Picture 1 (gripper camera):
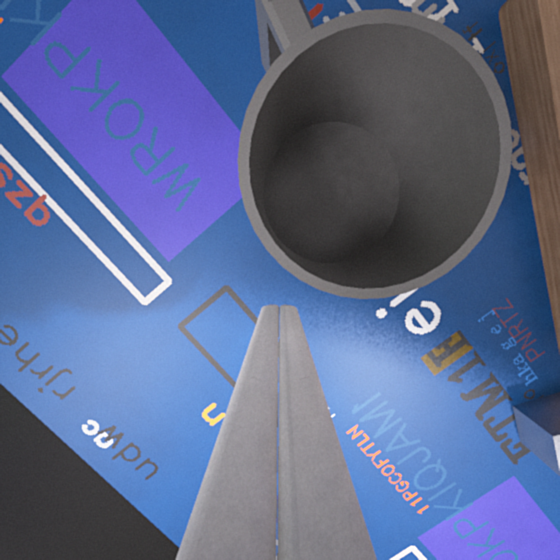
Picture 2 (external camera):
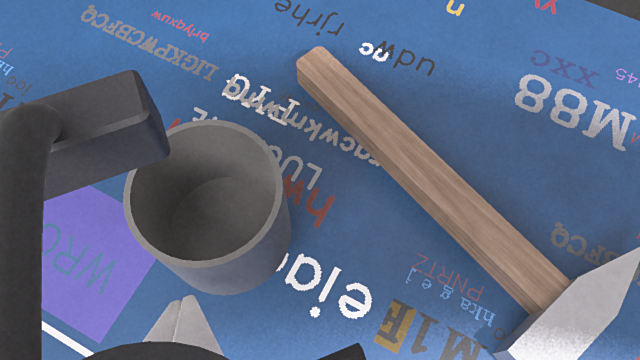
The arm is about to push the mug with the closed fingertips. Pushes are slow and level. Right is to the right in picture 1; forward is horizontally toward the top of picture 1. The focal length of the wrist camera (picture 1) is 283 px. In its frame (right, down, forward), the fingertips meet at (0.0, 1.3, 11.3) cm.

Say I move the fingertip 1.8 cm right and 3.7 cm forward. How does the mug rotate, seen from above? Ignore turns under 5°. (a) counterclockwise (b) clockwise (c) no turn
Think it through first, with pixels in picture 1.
The push goes from (279, 313) to (325, 219).
In picture 1, it goes mostly up.
The center of mass is at (336, 176). Projected to the push's height, it's at (352, 161).
The push's line passes through the center of mass.
Pushing up, through the center of mass, slides it with almost no turn.
Answer: c

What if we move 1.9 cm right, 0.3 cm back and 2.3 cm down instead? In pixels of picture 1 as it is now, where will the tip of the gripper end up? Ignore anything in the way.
(319, 306)

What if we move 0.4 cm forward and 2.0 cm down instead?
(279, 293)

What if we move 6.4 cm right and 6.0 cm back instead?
(424, 445)

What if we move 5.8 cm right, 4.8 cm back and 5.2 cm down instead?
(375, 364)
